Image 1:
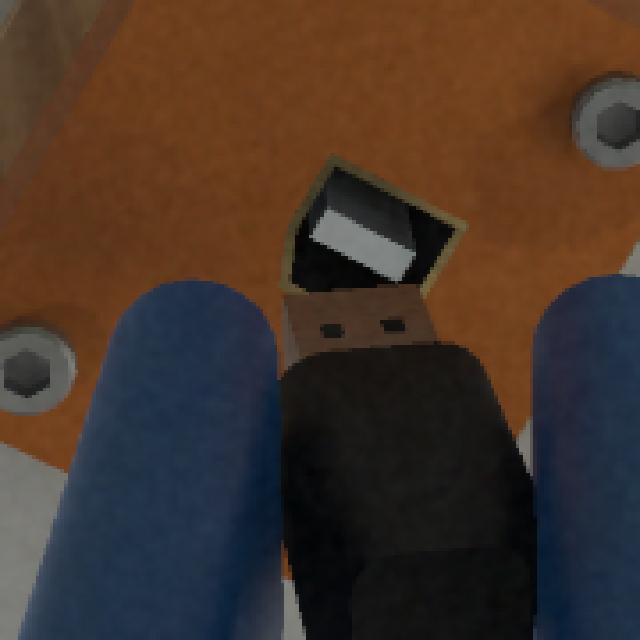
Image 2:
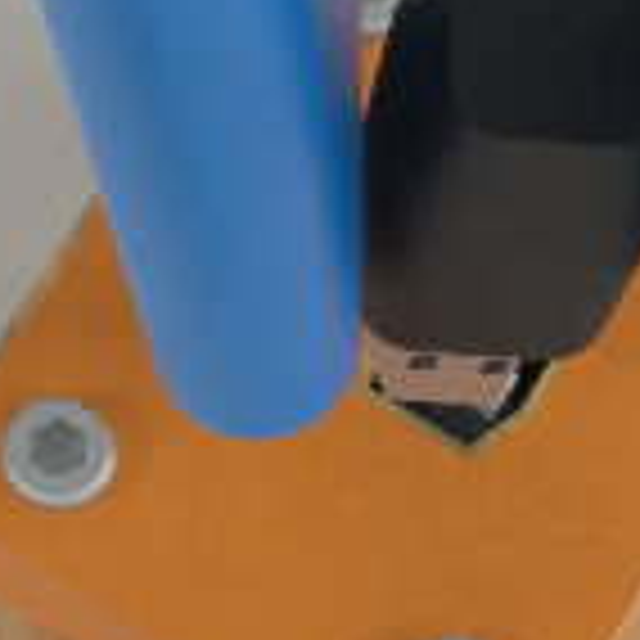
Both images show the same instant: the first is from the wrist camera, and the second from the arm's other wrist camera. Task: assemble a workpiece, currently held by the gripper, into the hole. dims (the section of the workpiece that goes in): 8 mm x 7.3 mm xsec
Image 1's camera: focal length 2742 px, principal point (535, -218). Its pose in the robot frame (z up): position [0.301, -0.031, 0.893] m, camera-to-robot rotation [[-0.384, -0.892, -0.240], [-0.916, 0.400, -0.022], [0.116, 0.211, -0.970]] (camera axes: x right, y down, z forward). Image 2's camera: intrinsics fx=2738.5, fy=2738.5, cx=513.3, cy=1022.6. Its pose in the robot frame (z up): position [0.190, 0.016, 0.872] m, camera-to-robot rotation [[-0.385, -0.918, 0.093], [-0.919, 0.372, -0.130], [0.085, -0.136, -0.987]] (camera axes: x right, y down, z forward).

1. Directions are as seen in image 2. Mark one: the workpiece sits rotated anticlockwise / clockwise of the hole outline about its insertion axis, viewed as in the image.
anticlockwise
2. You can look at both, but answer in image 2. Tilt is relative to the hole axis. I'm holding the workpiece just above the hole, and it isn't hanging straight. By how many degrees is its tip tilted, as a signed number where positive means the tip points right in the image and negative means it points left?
-5°
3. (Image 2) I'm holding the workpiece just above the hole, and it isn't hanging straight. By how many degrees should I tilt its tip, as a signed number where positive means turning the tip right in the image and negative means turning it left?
5°
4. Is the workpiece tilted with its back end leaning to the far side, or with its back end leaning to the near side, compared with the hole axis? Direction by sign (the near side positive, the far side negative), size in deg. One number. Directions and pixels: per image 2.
1
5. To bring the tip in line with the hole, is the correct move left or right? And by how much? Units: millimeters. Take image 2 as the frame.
1 mm right
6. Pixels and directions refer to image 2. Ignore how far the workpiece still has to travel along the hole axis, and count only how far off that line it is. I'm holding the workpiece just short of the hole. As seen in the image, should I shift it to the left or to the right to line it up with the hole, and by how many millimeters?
To the right, 1 mm
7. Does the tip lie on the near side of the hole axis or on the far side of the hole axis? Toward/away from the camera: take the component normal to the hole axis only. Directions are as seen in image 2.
near side
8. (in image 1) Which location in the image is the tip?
(350, 344)
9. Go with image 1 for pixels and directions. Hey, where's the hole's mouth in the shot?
(363, 250)
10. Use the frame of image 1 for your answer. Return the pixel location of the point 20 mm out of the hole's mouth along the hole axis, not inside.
(383, 386)
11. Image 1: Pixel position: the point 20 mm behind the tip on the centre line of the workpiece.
(402, 507)
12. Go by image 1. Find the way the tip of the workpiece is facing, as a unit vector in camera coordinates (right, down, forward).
[-0.20, -0.23, 0.95]
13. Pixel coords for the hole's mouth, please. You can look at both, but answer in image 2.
(457, 356)
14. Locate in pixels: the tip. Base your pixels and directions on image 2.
(442, 333)
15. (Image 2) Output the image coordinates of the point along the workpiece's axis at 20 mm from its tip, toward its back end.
(509, 168)
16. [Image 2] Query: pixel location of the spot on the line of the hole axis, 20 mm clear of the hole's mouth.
(484, 194)
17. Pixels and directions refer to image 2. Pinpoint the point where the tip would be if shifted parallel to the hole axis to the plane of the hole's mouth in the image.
(432, 397)
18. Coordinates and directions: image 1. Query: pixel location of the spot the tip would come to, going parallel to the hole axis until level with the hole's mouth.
(343, 286)
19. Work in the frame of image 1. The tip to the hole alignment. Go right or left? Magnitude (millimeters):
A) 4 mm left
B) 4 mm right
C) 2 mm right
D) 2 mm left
C
